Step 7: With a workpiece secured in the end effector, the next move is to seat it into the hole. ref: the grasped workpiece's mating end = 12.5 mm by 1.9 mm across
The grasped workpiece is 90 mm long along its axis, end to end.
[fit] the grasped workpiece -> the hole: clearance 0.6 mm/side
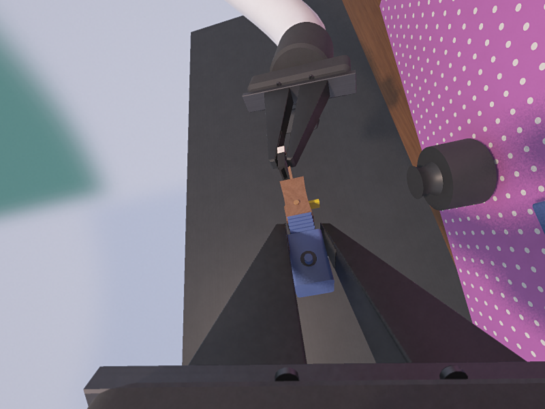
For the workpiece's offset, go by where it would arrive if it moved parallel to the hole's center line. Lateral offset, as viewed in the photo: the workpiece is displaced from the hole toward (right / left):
Right
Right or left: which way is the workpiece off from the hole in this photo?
It's off to the right.
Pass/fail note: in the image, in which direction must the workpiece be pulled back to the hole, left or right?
Left
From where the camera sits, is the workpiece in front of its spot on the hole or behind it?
in front
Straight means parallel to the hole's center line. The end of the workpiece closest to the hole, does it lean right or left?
It leans left.
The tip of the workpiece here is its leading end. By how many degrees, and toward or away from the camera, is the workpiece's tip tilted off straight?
2 degrees, toward the camera.
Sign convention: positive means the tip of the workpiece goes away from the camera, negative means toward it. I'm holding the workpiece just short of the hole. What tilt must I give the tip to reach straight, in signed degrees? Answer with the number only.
2
